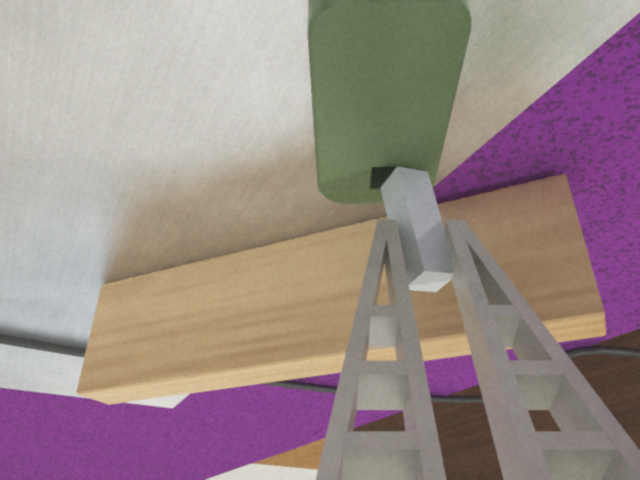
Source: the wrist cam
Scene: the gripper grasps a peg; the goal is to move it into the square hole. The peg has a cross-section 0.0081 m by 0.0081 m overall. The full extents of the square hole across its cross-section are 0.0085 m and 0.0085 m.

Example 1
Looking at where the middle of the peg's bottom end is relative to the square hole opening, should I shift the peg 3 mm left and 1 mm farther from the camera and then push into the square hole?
Not yet. Tilt the peg's rear end 8 degrees left, pivoting on its leading end. Turn it 25 degrees counterclockwise, as seen from its rear end. Then make that move, and slide it straight in.
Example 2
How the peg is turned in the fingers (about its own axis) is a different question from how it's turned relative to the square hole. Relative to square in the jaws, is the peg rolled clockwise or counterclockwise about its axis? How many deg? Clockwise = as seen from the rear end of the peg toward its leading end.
Clockwise, 23 degrees
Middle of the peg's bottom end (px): (403, 179)
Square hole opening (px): (389, 178)
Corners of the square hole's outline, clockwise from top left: (372, 167), (409, 167), (405, 188), (370, 189)
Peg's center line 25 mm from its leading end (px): (428, 274)
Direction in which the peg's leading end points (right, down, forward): [-0.13, -0.84, 0.52]
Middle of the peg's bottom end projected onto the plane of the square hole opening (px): (403, 174)
